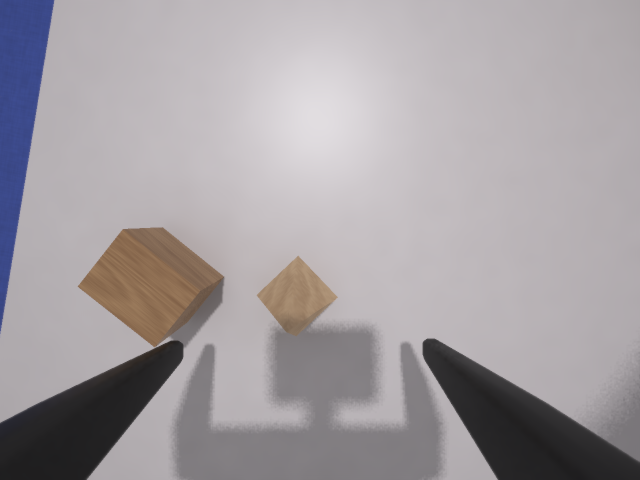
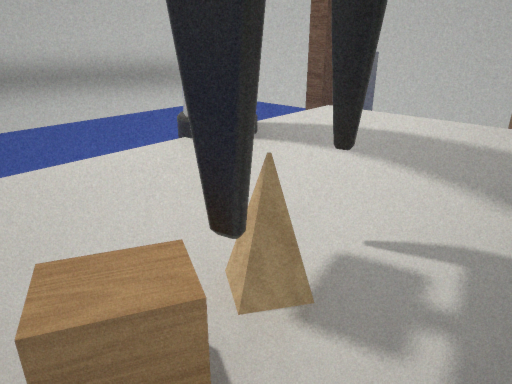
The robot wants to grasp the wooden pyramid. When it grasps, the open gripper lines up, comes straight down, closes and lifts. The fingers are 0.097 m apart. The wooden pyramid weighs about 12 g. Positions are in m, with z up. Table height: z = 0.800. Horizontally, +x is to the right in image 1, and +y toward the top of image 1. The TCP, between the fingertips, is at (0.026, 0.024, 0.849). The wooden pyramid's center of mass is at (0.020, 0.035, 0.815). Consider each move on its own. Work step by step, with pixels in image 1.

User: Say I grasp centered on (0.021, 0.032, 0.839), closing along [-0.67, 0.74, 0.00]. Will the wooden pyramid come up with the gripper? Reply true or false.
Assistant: Open fingertips: (216, 239) and (366, 403)
Their height above the table: 0.039 m
Way in: clear.
The fingers overlap it by 0.021 m from their tips.
Width at the pads: 0.011 m
Once gripped, the pads press on it about 15° from head-on.
Weight: about 12 g
Center of mass: (295, 302), 0.002 m horizontally from the middle of where it's gripped
The pads can hold that.
Answer: true

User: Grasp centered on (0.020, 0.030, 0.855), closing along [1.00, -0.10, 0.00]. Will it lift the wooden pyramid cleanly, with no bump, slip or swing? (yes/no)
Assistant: Open fingertips: (161, 327) and (410, 351)
Their height above the table: 0.055 m
Way in: clear.
The fingers overlap it by 0.004 m from their tips.
They meet a corner or a slope.
That's too steep for friction to hold.
Answer: no

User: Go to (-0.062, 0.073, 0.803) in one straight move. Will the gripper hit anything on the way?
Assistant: Path of the gripper's tip: (302, 349) to (139, 225)
Height above the table: 0.049 m to 0.003 m
After 0.027 m, a finger hits the block at (134, 320).
Answer: Yes.

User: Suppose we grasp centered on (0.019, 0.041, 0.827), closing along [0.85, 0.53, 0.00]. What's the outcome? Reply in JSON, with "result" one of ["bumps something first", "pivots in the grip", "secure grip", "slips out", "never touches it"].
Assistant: Open fingertips: (202, 349) and (378, 240)
Their height above the table: 0.027 m
Way in: clear.
The fingers overlap it by 0.028 m from their tips.
Width at the pads: 0.017 m
Once gripped, the pads press on it about 15° from head-on.
Weight: about 12 g
Center of mass: (295, 302), 0.005 m horizontally from the middle of where it's gripped
The pads can hold that.
Answer: {"result": "secure grip"}

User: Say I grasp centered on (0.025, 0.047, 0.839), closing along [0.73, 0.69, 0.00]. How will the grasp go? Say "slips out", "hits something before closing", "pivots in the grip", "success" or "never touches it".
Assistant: Open fingertips: (220, 363) and (383, 210)
Their height above the table: 0.039 m
Way in: clear.
The fingers overlap it by 0.017 m from their tips.
Width at the pads: 0.011 m
Once gripped, the pads press on it about 15° from head-on.
Weight: about 12 g
Center of mass: (295, 302), 0.004 m horizontally from the middle of where it's gripped
The pads can hold that.
Answer: success

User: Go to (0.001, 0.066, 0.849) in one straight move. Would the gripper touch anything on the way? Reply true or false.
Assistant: Path of the gripper's tip: (302, 349) to (240, 245)
Height above the table: 0.049 m to 0.049 m
Nothing is in the way.
Answer: false

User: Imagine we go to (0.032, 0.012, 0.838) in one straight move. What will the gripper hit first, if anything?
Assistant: Path of the gripper's tip: (302, 349) to (317, 365)
Height above the table: 0.049 m to 0.038 m
Nothing is in the way.
Answer: Nothing
